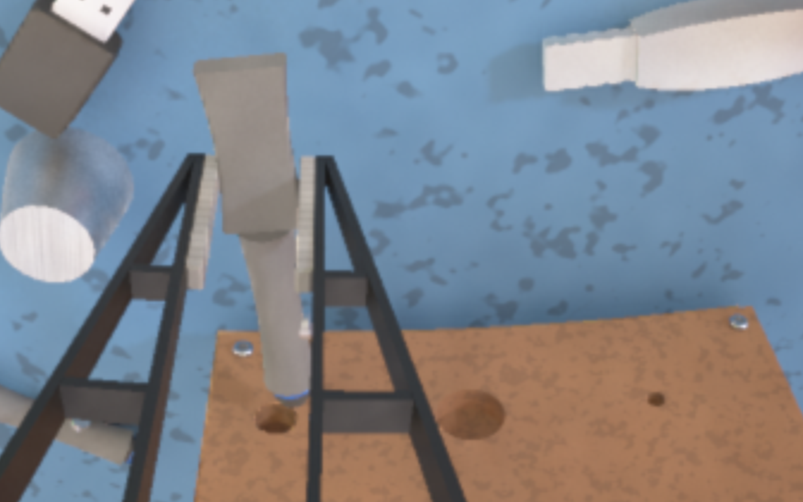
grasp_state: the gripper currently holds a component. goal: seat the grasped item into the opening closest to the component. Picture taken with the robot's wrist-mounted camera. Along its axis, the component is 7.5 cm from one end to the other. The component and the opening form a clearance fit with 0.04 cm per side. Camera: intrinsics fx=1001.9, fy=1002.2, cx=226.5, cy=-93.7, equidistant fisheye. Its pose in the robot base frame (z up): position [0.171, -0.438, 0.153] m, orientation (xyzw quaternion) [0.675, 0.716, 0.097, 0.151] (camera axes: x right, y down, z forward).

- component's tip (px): [293, 398]
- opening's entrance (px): [275, 417]
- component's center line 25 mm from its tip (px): [278, 306]
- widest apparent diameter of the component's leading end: 27 px
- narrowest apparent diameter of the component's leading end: 19 px
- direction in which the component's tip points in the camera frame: [0.14, 0.93, 0.33]

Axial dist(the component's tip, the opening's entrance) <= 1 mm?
no
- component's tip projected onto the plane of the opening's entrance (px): [294, 420]
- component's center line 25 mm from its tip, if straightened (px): [291, 306]

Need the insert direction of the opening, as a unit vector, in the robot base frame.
[1.00, 0.10, 0.00]

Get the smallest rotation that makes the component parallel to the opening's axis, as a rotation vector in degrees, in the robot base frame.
[0, 0, -5]

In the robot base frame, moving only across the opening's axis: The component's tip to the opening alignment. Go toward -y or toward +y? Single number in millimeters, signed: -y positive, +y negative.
3.7

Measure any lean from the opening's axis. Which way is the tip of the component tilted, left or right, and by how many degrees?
Right, 5 degrees

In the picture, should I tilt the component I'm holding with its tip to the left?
Yes

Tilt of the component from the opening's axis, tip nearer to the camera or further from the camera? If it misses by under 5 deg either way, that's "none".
none
